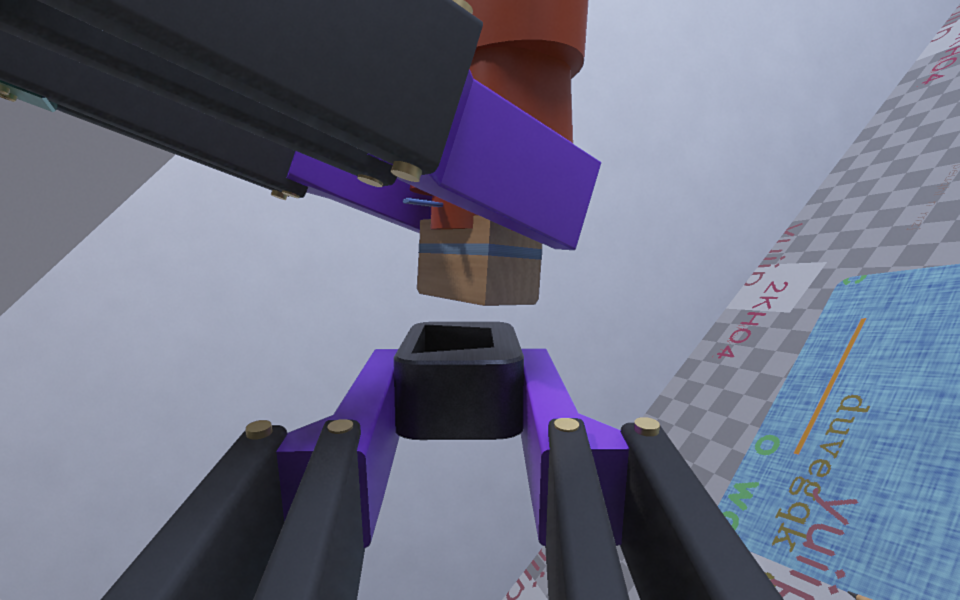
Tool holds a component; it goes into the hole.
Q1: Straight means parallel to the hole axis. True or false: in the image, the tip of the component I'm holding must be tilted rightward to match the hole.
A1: True

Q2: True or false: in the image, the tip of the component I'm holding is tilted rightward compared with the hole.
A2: False

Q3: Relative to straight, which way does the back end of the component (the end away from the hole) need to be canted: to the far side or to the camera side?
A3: Camera side

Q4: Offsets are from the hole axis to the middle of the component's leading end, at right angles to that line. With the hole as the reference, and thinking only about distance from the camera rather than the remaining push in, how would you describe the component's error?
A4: Closer to the camera than the target

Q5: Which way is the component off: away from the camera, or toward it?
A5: toward

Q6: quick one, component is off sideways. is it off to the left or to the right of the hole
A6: to the right

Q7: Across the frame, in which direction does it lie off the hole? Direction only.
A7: right
